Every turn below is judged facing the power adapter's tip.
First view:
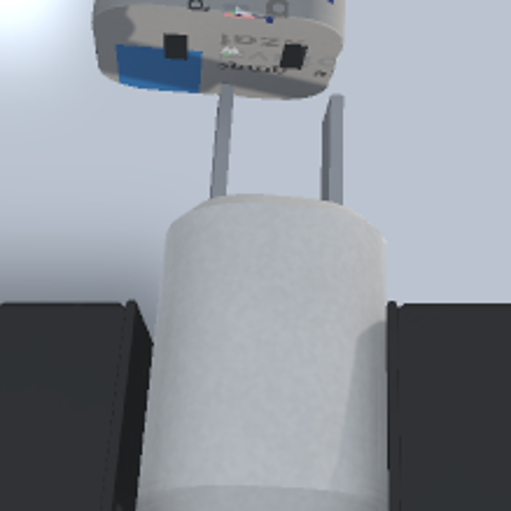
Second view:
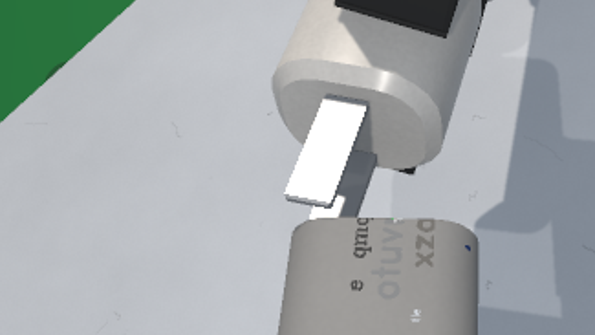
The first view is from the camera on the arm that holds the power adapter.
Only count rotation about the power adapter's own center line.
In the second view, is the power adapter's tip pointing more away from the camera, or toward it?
toward
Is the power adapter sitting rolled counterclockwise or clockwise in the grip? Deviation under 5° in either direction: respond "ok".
counterclockwise
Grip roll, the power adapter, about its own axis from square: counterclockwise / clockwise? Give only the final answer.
counterclockwise
